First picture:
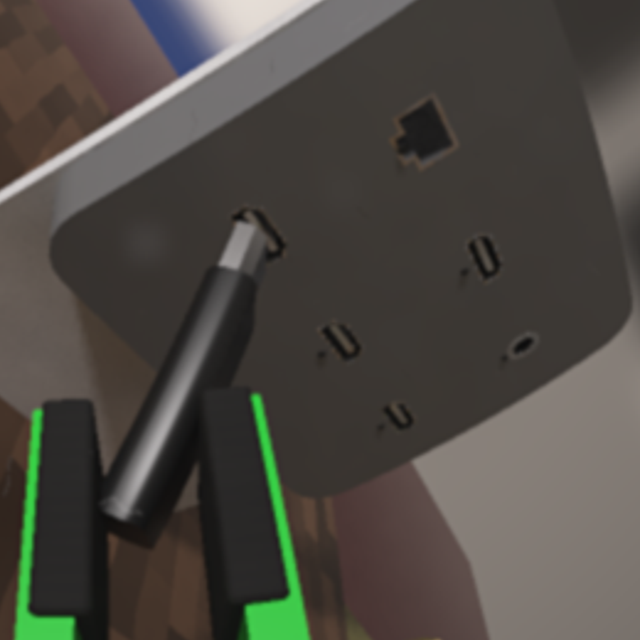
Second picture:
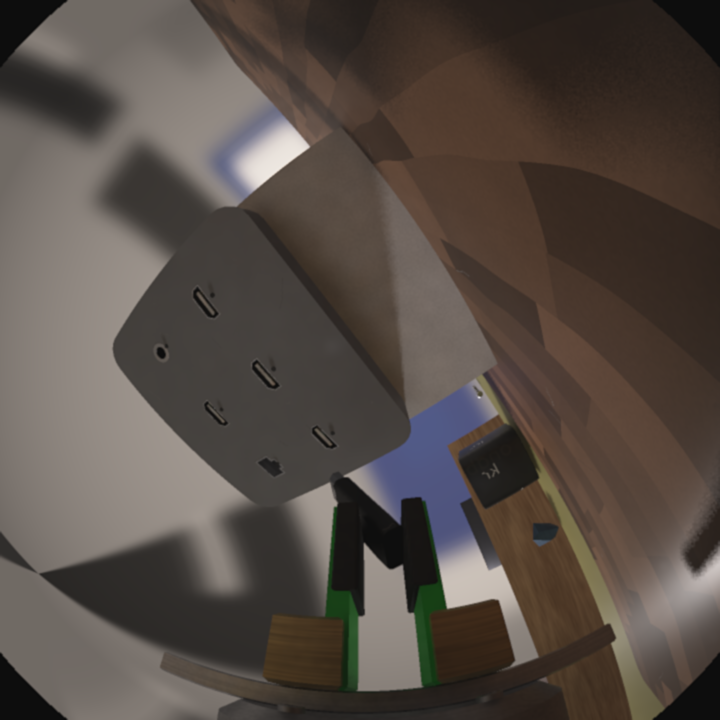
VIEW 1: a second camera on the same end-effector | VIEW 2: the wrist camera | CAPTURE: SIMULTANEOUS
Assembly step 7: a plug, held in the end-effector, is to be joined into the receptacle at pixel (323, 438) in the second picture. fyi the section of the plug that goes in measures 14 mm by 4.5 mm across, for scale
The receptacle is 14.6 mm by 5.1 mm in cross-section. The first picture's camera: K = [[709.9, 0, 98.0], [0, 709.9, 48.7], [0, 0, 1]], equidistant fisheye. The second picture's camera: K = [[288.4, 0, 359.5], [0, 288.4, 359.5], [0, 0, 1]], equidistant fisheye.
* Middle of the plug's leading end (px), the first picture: [252, 251]
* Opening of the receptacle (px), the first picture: [261, 234]
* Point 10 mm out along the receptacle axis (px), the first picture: [272, 269]
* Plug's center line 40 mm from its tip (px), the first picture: [143, 492]
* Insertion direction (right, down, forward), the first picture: [0.00, -0.39, 0.92]
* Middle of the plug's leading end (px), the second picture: [336, 486]
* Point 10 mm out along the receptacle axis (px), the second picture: [320, 452]
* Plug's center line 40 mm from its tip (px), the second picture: [385, 539]
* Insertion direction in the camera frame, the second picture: [0.00, -0.39, 0.92]
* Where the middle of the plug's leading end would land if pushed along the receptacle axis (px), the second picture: [338, 457]
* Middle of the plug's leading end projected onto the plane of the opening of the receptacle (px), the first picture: [233, 183]
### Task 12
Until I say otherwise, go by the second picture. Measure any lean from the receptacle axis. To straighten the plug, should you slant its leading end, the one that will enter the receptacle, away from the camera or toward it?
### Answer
toward
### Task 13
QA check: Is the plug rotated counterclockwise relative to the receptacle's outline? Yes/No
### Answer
No
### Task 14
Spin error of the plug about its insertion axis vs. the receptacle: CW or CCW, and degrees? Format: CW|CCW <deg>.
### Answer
CW 31
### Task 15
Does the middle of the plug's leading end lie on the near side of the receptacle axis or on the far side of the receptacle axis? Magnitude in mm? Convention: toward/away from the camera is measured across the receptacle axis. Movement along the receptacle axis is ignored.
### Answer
Far side, 10 mm
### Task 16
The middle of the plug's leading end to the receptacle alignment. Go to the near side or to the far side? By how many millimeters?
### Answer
Near side, 10 mm
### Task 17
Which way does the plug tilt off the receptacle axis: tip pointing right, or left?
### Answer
Left
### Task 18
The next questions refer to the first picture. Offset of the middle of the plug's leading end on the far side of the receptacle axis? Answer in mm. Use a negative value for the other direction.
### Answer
-13
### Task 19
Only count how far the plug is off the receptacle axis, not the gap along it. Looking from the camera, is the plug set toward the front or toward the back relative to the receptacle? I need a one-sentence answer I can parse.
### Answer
It is set toward the front.
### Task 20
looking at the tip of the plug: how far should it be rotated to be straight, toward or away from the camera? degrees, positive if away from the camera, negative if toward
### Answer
+9°
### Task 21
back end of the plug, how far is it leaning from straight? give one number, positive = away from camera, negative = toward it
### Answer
+9°
